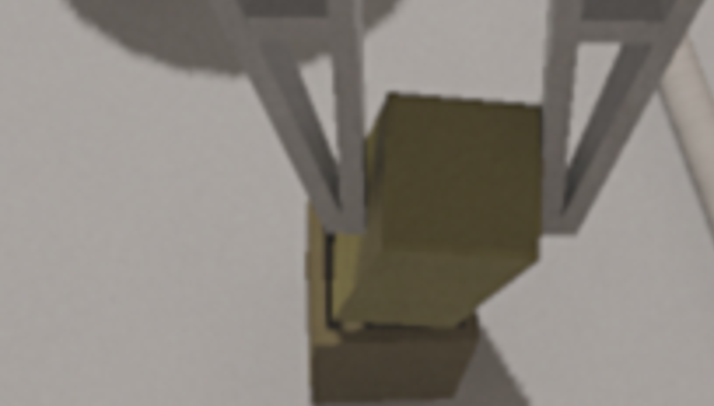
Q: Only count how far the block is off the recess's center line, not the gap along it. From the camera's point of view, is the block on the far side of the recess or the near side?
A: The near side
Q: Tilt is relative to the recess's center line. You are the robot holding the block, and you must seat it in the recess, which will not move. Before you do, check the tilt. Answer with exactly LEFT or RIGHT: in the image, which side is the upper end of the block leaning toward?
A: RIGHT
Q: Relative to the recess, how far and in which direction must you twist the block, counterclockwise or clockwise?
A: Twist it 4° counterclockwise.
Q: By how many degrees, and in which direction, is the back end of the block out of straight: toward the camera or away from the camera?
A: 7°, toward the camera
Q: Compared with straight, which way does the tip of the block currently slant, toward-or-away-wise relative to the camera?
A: Away from the camera
